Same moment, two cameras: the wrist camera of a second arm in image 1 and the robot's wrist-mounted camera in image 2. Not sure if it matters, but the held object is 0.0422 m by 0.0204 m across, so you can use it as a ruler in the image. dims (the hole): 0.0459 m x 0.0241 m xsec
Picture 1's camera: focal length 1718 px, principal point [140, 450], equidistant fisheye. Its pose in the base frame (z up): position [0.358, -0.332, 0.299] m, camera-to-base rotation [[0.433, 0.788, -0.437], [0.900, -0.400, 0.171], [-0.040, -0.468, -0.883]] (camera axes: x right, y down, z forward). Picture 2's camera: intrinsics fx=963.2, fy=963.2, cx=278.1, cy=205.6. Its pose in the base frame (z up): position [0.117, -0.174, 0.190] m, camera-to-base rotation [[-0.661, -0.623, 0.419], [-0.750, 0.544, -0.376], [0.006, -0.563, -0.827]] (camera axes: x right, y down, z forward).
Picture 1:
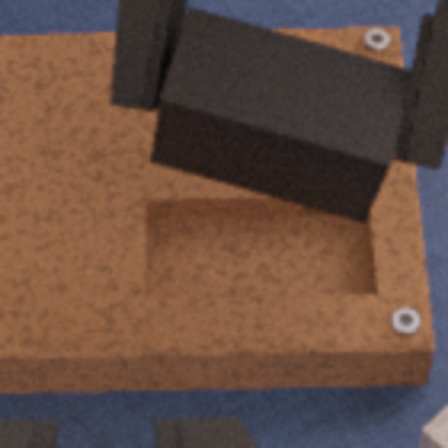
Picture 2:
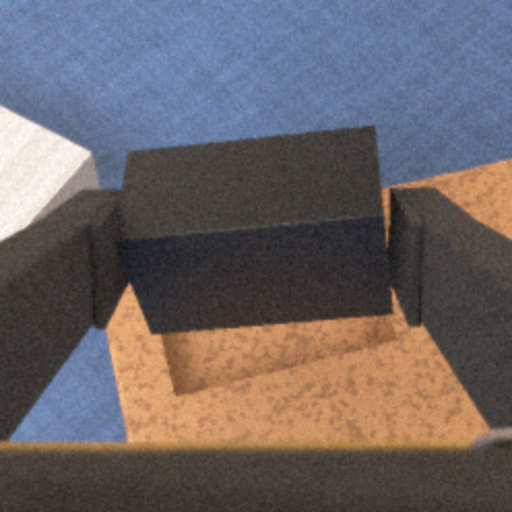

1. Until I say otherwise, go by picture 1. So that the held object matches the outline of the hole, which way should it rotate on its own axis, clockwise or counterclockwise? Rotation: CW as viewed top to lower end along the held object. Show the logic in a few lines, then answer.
Across its lower end, its midline runs from [163, 117] to [376, 178]
Matched to the hole, that would run from [159, 143] to [378, 152]
So it's rolled about 15° clockwise
So: Counterclockwise

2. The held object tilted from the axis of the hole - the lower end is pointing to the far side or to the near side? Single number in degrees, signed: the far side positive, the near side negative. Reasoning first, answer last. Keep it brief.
Lower end at [270, 147]
20 mm back along its center line: [284, 98]
If it were straight, that would be at [272, 80]
The difference has a component of 15.8 px to the near side
At about 4.21 px/mm, that's 15.8 / 4.21 = 3.8 mm
Its top leans asin(3.8 / 20) = 11° that way, so its lower end points to the far side
So: 11

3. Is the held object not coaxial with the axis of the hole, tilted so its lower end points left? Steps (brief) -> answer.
Lower end at [270, 147]
20 mm back along its center line: [284, 98]
If it were straight, that would be at [272, 80]
The difference has a component of 13.0 px right
At about 5.53 px/mm, that's 13.0 / 5.53 = 2.4 mm
Its top leans asin(2.4 / 20) = 7° that way, so its lower end points left
So: Yes

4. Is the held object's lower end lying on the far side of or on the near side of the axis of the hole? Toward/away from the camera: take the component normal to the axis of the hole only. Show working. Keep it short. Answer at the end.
Picture 1: lower end at [270, 147], hole at [259, 245]
Picture 2: lower end at [271, 279], hole at [272, 315]
Let g be the gap along the axis, d the offset away from picture 1's camera, and s the offset to the right in picture 1
s ≈ 1.4 mm
In picture 1 it looks 18.9 mm out along the axis: 0.57 g + 0.82 d = 18.9
In picture 2 it looks 6.5 mm out along the axis: 0.47 g - 0.87 d - 0.18 s = 6.5
Solving: g = 24.9 mm, d = 5.7 mm
So: Far side

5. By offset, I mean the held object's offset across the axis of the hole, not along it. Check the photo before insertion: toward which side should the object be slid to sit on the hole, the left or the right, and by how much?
The left, 1.4 mm

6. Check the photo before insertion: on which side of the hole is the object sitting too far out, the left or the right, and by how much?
The right, 1.4 mm
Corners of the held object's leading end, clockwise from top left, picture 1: [177, 73], [387, 133], [364, 224], [149, 163]
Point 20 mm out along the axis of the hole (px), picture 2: [272, 265]
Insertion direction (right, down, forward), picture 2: [-0.01, 0.56, 0.83]
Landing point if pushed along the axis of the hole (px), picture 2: [271, 341]
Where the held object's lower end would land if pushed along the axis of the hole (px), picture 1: [267, 223]

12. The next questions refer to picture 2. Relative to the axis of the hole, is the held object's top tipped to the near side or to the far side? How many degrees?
Far side, 9°
